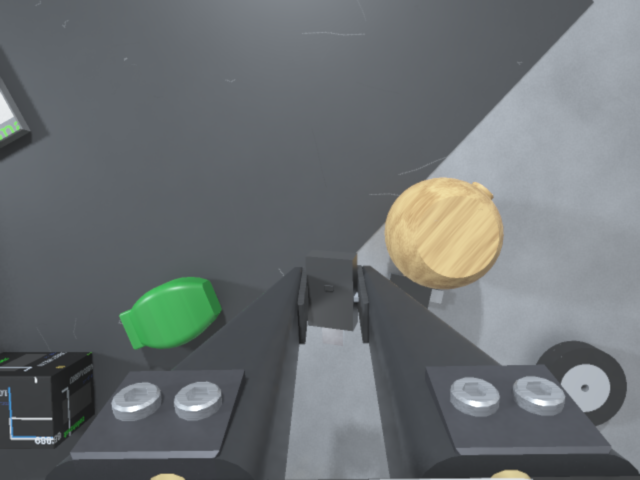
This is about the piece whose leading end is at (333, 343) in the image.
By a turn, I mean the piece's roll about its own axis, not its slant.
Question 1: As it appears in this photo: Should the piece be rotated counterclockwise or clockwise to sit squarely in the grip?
counterclockwise
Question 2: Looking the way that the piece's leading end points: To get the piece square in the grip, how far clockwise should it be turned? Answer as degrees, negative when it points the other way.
-17
